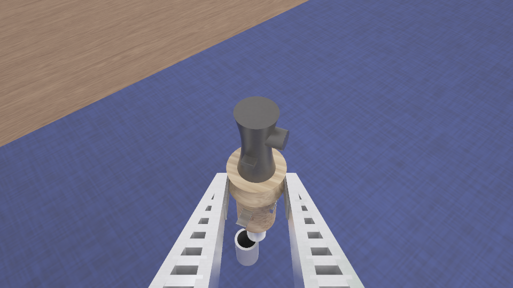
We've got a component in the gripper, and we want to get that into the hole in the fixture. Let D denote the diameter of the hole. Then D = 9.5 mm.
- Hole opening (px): (246, 238)
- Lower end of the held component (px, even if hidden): (256, 233)
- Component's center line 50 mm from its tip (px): (256, 175)
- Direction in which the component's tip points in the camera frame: [0.00, 0.64, 0.77]
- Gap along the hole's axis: 4.9 mm
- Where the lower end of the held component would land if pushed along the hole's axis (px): (256, 237)
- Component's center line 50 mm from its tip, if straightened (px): (256, 175)

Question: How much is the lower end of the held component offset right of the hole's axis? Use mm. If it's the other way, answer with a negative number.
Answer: 4.9

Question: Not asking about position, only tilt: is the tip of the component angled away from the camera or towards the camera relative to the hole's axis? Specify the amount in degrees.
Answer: 0°
